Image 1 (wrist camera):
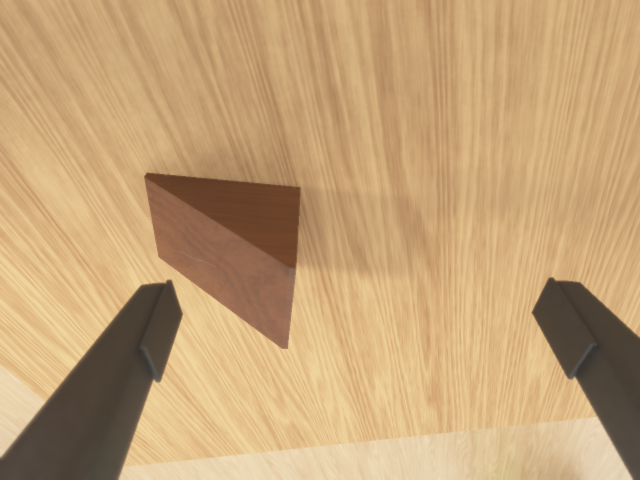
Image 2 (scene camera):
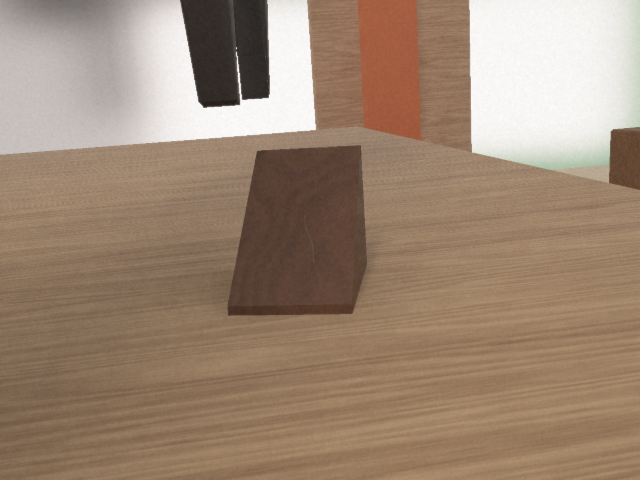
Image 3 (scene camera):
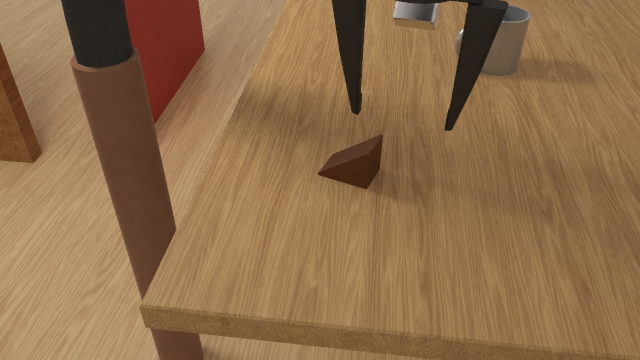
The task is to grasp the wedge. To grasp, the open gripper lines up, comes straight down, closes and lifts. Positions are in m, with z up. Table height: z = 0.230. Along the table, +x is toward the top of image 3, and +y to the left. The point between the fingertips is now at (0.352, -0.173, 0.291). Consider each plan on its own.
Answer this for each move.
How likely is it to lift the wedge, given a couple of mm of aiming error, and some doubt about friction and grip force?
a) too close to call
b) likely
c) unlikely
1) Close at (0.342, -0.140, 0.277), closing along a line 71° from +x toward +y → c
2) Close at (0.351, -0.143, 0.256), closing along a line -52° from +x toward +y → a
